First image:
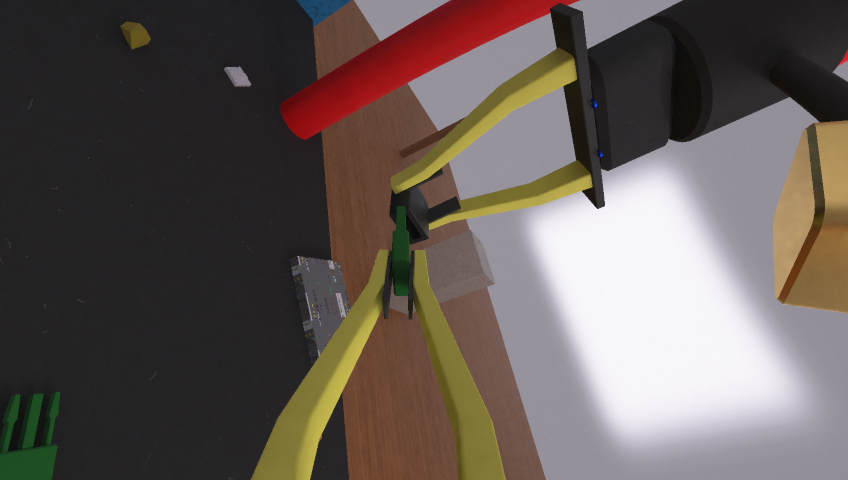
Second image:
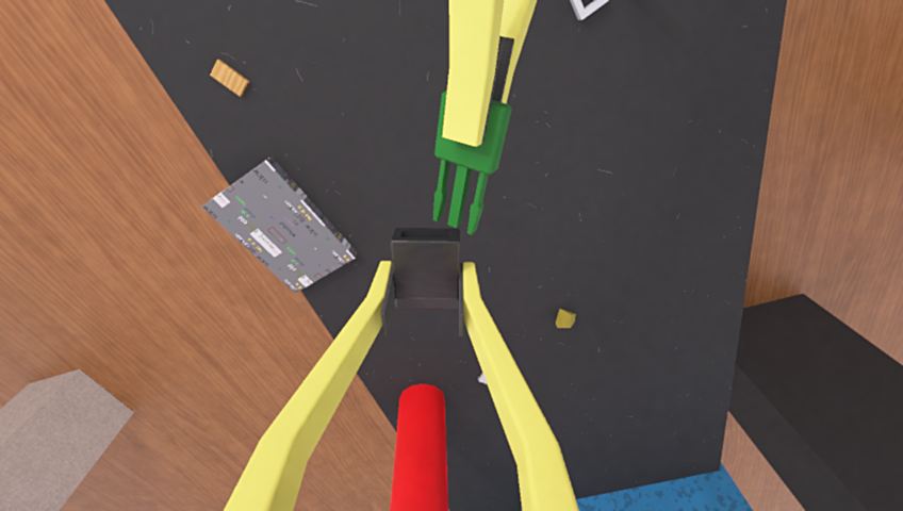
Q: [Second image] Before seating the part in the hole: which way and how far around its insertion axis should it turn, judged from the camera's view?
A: counterclockwise 25°
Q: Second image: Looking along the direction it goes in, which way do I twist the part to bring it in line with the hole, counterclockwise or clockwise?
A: Twist it 25° counterclockwise.
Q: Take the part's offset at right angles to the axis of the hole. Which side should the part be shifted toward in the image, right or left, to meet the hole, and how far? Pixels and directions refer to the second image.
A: Left, 12.0 mm
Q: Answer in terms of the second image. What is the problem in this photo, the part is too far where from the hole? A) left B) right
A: B
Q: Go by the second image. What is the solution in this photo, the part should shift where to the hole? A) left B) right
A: A
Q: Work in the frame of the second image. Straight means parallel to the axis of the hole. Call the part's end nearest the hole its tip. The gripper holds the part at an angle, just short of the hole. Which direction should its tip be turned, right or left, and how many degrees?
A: Right, 8 degrees
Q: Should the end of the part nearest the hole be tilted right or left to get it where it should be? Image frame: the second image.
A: right
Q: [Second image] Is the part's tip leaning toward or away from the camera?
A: It's leaning away from the camera.
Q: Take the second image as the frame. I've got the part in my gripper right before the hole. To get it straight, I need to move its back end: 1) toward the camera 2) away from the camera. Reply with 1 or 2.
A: 2
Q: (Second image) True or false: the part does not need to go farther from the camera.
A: False
